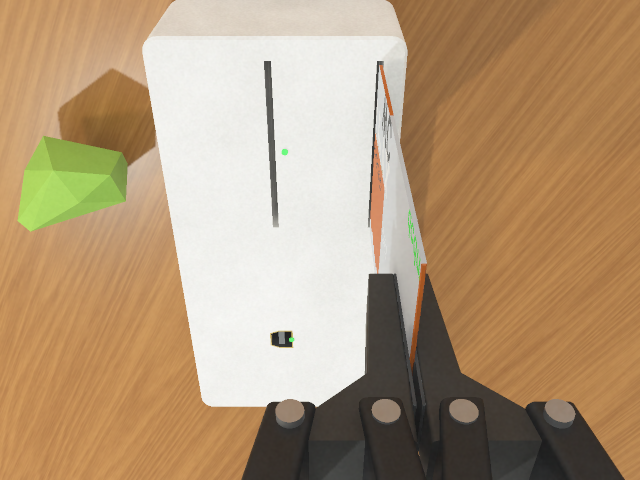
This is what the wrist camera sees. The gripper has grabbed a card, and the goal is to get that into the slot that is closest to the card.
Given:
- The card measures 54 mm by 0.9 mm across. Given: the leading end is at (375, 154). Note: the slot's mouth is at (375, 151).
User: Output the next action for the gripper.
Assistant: It's lined up and straight, so guide it straight in.

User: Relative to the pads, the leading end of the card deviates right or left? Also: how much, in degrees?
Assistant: 0 deg

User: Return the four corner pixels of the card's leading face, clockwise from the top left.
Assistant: (378, 69), (382, 69), (372, 225), (369, 225)

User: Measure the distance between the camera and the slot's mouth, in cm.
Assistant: 18.7 cm

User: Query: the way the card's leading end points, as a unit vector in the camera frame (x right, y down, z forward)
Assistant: [0.00, -0.59, 0.81]

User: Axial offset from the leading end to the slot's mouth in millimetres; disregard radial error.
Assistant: 2 mm

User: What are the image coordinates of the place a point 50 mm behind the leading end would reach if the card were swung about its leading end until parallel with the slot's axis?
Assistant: (391, 258)

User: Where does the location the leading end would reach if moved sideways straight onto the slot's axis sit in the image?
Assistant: (375, 154)

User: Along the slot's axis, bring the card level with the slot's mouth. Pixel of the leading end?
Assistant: (375, 151)

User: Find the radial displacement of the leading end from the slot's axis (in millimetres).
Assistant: 0 mm
